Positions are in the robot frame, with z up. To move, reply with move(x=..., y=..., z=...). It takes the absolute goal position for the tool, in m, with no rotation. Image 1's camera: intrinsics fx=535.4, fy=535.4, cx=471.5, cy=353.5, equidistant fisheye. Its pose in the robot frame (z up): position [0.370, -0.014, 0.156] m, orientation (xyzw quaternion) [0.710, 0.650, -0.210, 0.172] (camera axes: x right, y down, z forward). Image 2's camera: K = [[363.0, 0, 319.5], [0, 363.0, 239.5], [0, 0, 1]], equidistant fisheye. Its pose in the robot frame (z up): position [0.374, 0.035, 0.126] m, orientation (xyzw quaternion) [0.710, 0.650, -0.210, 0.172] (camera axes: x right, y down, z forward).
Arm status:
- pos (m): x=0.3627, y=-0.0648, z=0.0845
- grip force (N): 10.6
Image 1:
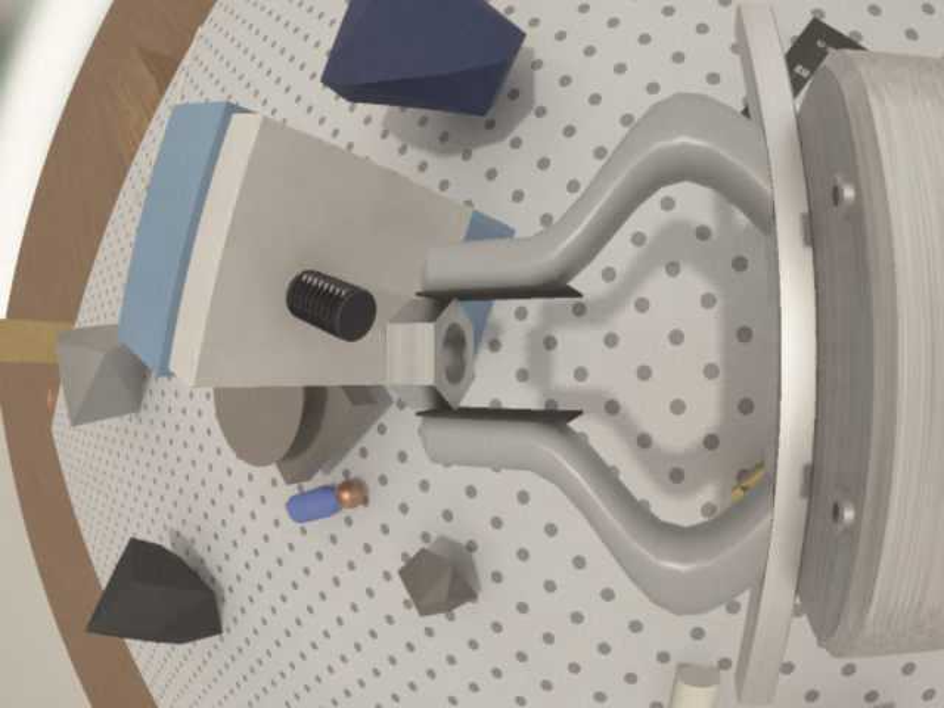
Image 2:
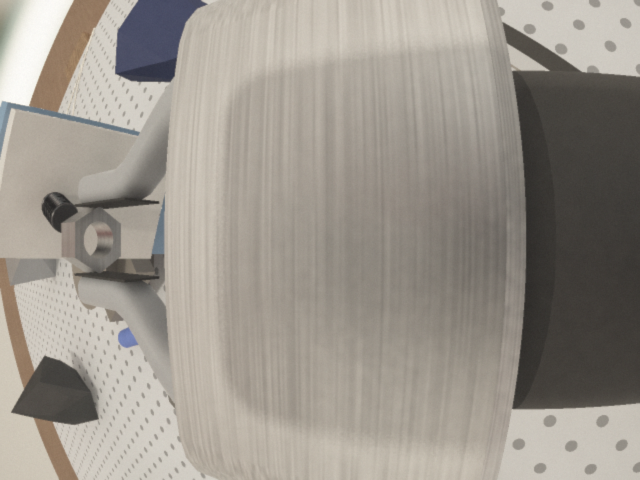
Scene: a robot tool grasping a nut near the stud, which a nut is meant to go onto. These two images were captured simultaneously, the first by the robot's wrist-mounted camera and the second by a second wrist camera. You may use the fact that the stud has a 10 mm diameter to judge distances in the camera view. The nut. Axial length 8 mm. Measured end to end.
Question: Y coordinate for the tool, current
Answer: -0.0648
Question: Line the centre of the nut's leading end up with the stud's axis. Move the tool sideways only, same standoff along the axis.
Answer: move(x=0.3600, y=-0.0635, z=0.0878)
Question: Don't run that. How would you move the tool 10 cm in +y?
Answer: move(x=0.3627, y=0.0352, z=0.0845)
